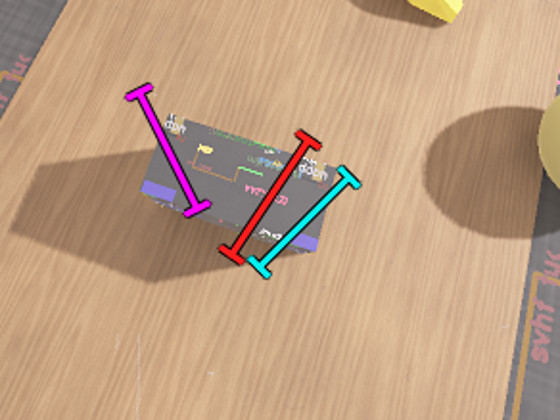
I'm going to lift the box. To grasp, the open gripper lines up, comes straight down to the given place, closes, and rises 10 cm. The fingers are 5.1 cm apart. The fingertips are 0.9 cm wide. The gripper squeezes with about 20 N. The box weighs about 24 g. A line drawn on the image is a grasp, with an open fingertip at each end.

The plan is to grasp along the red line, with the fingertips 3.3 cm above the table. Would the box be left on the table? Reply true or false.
false
